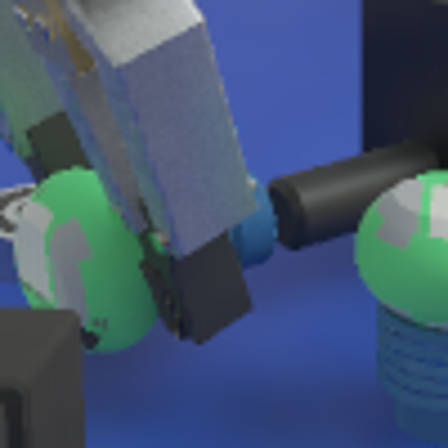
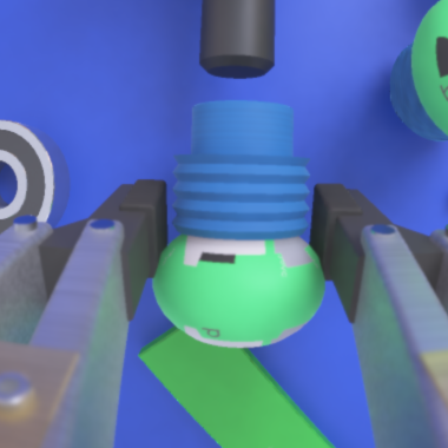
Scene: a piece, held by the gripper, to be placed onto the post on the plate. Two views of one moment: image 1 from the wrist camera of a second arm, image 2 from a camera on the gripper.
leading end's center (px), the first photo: (249, 215)
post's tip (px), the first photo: (278, 216)
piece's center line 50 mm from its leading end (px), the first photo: (46, 274)
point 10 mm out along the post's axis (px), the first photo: (242, 227)
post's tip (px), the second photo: (236, 72)
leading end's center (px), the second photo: (242, 108)
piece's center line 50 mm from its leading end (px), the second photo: (238, 322)
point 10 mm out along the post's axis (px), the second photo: (235, 113)
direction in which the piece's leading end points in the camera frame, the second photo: [0.02, -1.00, 0.02]
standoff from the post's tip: 9.2 mm
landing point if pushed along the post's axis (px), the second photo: (243, 69)
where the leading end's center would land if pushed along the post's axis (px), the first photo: (281, 205)
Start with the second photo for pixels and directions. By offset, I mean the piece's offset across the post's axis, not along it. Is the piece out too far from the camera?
No
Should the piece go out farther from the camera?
Yes
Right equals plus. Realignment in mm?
-1.7 mm
